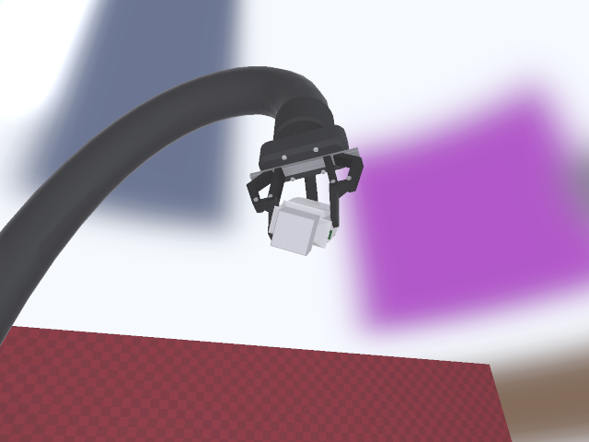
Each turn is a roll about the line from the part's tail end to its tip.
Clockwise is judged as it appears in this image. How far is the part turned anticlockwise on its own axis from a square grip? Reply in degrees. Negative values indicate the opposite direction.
-28

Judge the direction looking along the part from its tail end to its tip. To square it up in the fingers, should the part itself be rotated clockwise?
Yes
